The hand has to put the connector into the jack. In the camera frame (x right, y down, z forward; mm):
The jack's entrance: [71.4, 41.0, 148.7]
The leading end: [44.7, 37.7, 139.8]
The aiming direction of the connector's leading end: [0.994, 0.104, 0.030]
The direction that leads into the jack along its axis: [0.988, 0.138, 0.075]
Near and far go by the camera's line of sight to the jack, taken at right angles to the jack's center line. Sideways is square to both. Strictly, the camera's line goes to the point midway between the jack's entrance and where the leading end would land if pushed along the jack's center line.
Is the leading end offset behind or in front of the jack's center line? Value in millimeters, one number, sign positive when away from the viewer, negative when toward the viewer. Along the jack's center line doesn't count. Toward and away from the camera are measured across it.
-6.6
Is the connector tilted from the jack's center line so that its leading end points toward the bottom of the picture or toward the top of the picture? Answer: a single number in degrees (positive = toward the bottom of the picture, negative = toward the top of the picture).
-1
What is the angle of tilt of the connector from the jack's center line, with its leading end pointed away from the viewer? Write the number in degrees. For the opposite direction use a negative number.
-3
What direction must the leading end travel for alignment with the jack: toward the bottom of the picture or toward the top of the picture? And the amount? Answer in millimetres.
1.9 mm up
